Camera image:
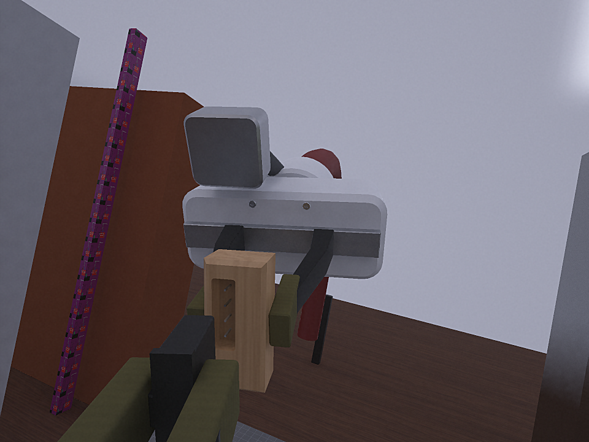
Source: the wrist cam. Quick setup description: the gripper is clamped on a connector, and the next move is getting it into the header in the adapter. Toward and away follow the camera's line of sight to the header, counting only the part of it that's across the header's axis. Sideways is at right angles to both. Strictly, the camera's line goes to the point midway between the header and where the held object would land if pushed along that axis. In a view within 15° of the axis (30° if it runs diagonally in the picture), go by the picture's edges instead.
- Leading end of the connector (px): [200, 360]
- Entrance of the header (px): [223, 315]
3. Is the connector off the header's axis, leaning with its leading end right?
No
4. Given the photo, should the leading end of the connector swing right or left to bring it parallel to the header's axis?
Right
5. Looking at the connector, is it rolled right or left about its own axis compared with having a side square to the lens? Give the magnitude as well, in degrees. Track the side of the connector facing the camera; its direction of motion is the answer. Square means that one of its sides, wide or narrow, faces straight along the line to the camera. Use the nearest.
Left, 26°
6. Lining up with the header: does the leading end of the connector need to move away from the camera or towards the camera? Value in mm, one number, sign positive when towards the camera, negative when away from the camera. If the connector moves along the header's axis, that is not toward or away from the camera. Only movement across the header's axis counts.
-3
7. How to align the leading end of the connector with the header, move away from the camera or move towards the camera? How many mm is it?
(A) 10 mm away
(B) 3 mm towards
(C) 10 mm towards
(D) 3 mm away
D
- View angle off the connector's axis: 37°
